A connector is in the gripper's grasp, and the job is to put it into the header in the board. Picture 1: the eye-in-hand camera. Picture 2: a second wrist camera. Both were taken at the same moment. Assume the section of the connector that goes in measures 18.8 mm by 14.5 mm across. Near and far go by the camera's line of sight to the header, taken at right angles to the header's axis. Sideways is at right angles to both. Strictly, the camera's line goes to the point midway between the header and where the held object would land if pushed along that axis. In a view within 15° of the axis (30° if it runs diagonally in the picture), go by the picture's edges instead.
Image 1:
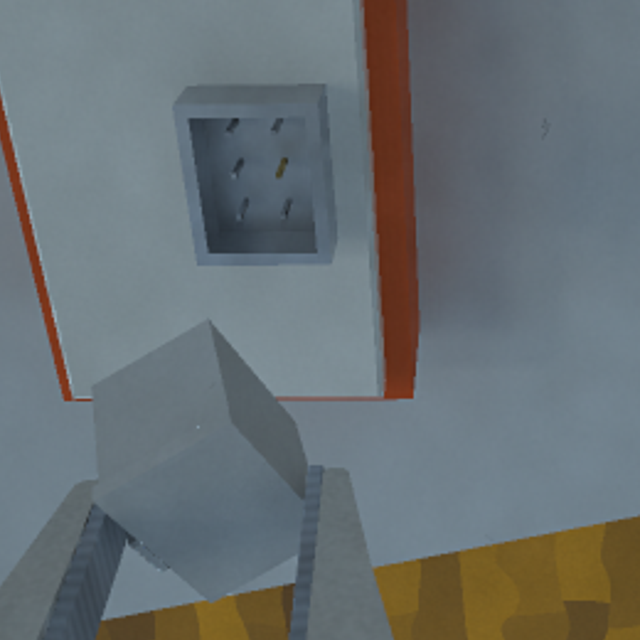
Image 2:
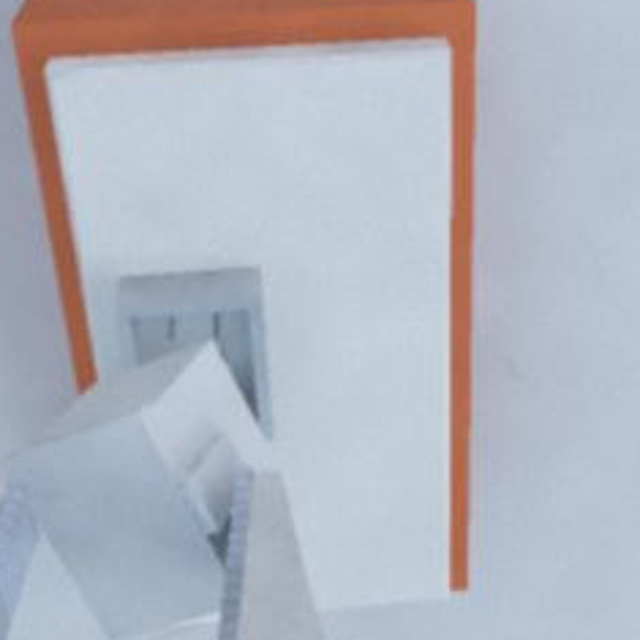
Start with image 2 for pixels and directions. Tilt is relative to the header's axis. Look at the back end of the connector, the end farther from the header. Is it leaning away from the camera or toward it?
Toward it
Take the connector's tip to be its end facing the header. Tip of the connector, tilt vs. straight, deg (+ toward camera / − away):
-5°
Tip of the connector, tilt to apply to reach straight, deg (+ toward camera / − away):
5°
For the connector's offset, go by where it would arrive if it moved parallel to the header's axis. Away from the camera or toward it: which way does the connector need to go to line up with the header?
away
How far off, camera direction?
13 mm too close to the camera.
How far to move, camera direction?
13 mm away from the camera.
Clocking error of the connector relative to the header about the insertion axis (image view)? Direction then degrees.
CCW 24 deg
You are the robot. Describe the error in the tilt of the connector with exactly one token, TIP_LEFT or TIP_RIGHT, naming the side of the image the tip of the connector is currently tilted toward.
TIP_RIGHT
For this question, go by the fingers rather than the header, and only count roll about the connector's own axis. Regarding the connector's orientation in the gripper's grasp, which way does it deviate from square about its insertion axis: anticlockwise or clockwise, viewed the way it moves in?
Anticlockwise
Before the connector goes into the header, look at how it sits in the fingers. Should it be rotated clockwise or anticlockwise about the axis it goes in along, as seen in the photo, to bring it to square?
It should be rotated clockwise.
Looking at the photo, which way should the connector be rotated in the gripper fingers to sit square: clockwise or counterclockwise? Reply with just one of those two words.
clockwise
